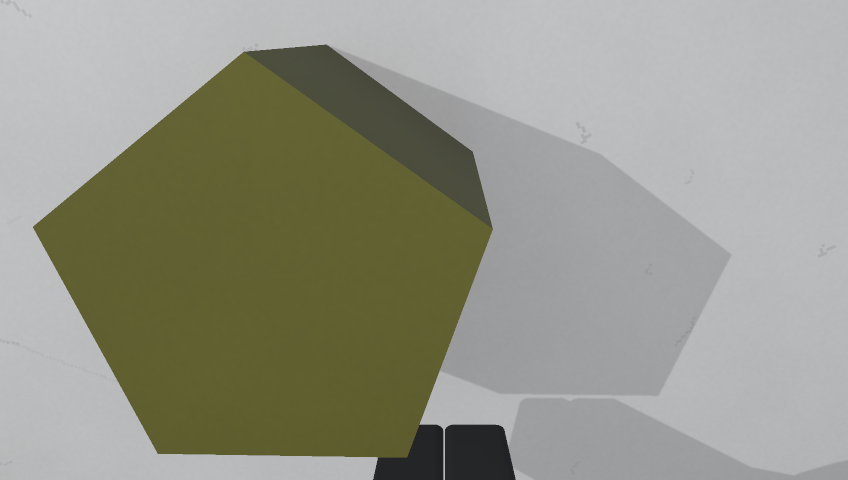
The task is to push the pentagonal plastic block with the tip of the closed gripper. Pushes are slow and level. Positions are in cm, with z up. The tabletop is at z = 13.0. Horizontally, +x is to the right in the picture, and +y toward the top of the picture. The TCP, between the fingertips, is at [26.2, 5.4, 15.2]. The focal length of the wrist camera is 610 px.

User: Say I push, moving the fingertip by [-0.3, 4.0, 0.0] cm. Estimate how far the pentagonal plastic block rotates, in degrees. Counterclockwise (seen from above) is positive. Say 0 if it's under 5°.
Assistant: 39

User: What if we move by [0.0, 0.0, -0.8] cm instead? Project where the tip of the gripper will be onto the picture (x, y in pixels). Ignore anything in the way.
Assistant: [444, 433]
